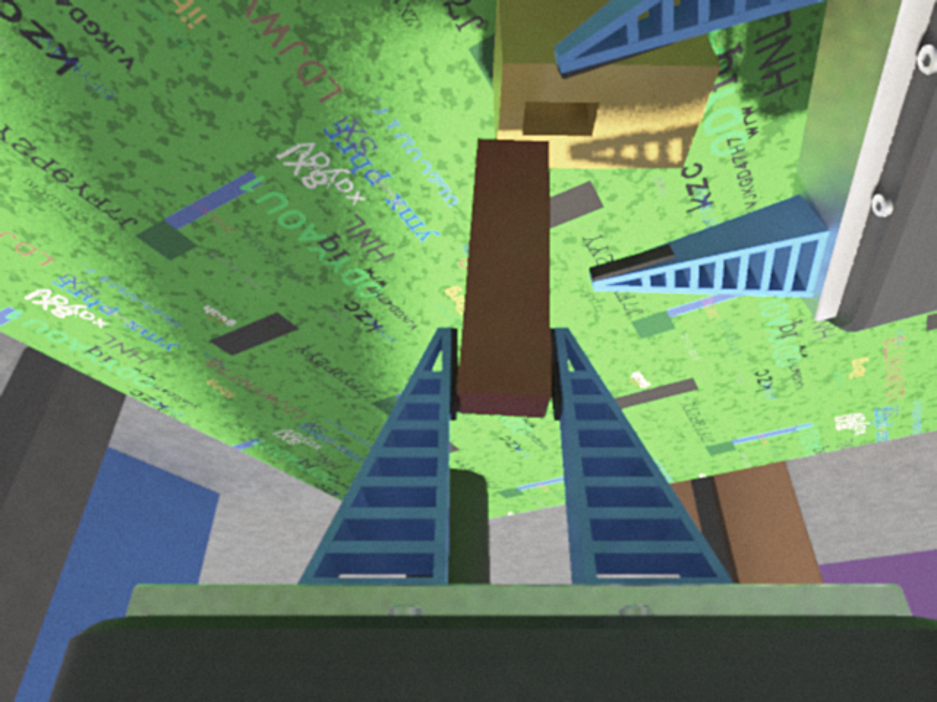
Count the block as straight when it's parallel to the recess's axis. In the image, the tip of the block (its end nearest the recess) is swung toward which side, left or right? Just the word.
right
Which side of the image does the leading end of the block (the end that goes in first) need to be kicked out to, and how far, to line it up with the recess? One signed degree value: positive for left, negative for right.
4°
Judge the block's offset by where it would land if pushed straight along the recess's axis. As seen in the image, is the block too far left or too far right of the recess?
Too far left
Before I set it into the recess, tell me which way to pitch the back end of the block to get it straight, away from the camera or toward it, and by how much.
Toward the camera by 4°
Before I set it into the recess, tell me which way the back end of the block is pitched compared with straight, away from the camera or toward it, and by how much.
Away from the camera by 4°
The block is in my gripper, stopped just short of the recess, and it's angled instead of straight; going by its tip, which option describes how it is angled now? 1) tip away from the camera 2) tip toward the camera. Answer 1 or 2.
2
